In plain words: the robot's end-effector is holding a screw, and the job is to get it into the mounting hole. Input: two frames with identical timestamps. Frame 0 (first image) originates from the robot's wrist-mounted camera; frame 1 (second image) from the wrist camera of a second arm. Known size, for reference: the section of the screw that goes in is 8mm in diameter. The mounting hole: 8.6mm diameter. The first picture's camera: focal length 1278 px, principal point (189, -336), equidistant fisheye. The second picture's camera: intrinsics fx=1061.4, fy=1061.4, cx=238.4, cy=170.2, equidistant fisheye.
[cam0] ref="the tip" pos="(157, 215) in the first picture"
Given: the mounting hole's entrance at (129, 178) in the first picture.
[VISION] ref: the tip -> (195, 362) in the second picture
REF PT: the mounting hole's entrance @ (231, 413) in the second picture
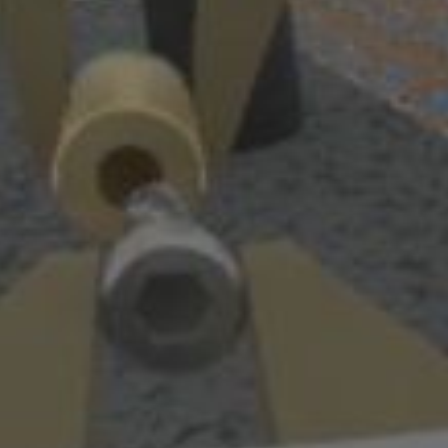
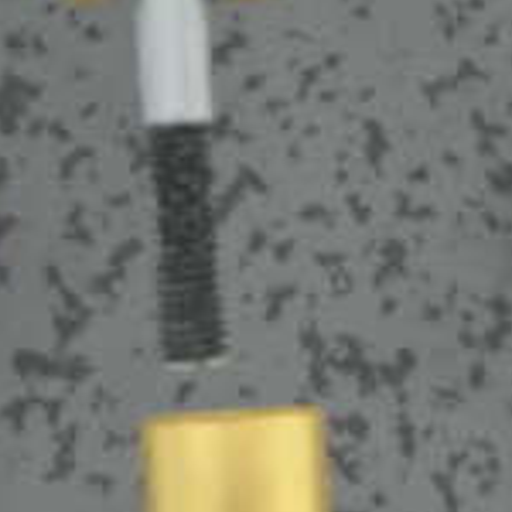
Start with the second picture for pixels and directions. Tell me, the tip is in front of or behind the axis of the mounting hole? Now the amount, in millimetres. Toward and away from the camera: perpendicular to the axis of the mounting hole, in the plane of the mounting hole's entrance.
behind, 3 mm
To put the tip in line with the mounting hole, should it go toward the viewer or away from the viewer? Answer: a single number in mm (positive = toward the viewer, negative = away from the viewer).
3
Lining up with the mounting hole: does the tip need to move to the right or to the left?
right
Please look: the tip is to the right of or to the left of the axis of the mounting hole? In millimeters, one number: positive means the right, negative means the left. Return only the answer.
-3
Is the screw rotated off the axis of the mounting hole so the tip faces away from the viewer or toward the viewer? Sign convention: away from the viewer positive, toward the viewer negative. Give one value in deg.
9.3
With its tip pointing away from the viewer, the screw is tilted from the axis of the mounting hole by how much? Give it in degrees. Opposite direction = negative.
9.3
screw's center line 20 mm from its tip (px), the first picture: (162, 245)
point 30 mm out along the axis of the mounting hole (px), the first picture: (129, 263)
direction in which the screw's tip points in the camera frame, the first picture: [-0.05, 0.26, 0.96]
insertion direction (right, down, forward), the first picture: [-0.04, 0.10, 0.99]
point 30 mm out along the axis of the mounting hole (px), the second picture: (211, 123)
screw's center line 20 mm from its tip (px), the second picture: (181, 170)
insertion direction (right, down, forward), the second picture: [0.07, 0.98, -0.19]
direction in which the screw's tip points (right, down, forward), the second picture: [0.07, 1.00, -0.03]
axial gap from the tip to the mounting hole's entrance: 5 mm
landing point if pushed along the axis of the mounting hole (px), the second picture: (198, 414)
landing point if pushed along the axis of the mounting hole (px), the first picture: (156, 201)
